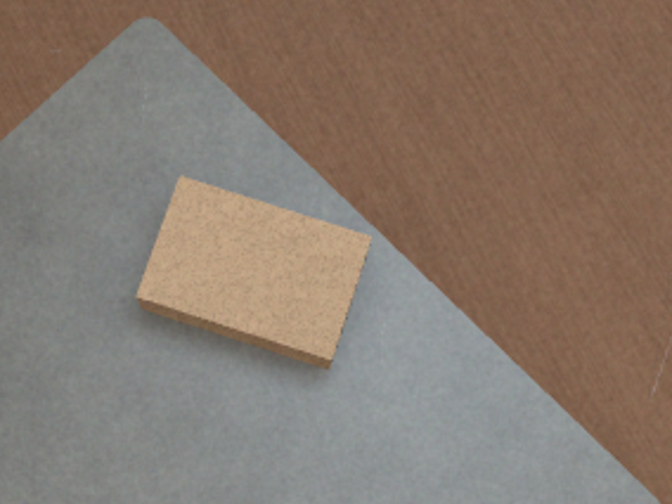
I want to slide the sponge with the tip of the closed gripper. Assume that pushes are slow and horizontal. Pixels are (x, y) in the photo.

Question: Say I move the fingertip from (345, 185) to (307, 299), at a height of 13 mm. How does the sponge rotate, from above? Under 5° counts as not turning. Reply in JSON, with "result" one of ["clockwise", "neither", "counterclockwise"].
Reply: {"result": "clockwise"}
